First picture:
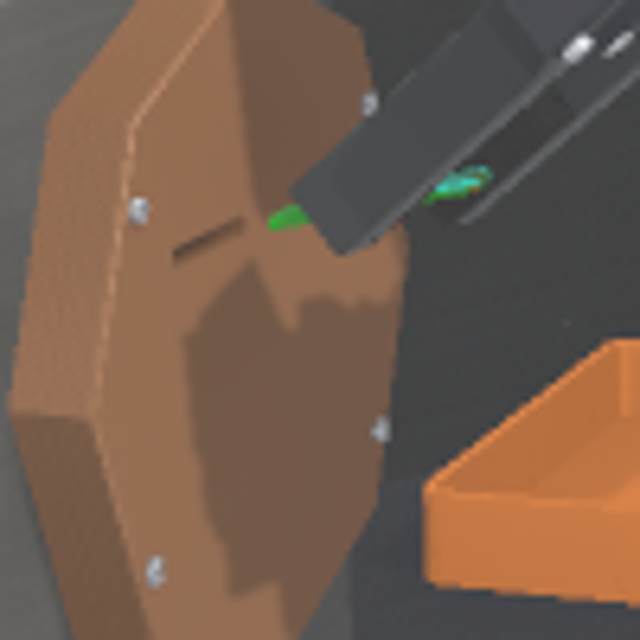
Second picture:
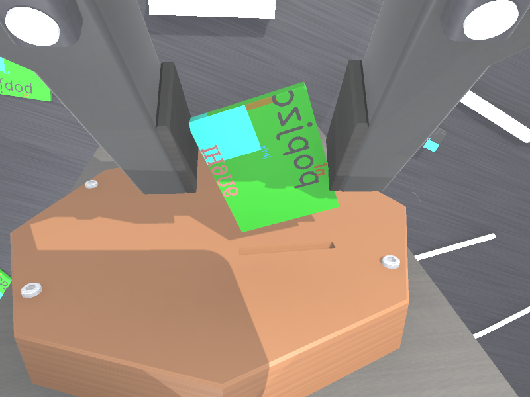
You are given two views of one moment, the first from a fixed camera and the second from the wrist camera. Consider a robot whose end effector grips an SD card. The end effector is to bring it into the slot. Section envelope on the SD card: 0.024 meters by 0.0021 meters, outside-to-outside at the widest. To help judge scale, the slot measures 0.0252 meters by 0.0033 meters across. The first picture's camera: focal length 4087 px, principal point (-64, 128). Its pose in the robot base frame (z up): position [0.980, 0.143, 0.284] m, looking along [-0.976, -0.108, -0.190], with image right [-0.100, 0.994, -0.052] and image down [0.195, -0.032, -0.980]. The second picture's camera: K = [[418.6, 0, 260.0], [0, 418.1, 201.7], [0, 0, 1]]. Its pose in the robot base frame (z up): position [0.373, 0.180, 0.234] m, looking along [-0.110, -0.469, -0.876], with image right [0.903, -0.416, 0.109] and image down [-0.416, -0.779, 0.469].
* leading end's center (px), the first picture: (279, 218)
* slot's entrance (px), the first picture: (209, 241)
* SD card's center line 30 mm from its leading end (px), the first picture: (472, 180)
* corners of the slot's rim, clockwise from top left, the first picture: (173, 248), (244, 214), (245, 234), (173, 269)
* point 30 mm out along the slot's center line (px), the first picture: (388, 254)
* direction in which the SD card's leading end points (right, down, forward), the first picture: [-0.96, 0.19, 0.22]
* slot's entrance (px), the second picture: (286, 247)
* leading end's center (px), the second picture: (289, 217)
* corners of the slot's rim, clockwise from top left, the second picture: (238, 247), (332, 241), (335, 248), (239, 255)
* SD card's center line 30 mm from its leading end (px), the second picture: (248, 111)
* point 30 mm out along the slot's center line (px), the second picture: (289, 139)
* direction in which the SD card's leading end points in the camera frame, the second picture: [0.31, 0.71, 0.63]
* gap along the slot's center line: 11.8 mm
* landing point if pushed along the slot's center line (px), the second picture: (288, 257)
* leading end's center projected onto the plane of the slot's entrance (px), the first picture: (209, 213)
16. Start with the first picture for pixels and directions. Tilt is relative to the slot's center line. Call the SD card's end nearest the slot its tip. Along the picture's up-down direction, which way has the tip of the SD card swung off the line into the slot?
Downward
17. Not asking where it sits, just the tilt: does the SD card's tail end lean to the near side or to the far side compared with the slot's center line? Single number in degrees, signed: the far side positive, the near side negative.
16
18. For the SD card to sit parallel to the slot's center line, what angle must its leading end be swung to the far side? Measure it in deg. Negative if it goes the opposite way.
16
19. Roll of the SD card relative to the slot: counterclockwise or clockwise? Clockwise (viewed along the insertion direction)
clockwise
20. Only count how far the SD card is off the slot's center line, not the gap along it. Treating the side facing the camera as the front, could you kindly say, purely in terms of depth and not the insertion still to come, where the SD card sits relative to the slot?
In front of it
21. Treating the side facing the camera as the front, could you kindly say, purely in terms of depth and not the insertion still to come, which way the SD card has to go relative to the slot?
Toward the back
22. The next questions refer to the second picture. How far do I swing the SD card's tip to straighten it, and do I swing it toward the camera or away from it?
14°, toward the camera
